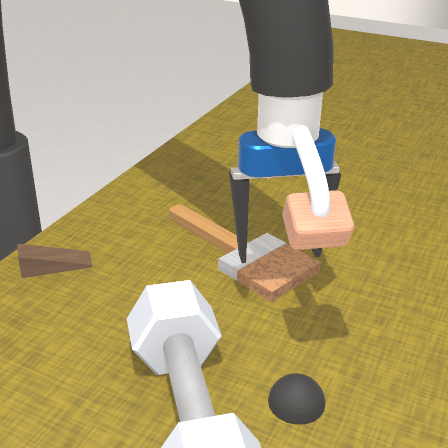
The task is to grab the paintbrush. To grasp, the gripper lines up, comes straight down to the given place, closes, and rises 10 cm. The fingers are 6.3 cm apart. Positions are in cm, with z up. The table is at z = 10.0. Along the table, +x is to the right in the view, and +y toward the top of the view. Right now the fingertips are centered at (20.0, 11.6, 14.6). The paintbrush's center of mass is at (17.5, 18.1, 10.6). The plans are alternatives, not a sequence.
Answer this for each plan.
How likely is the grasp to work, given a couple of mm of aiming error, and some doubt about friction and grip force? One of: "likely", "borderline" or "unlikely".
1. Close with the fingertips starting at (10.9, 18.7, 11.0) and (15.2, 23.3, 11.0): borderline
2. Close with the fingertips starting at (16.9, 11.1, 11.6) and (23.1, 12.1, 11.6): unlikely
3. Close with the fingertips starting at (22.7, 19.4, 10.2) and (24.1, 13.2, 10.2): unlikely
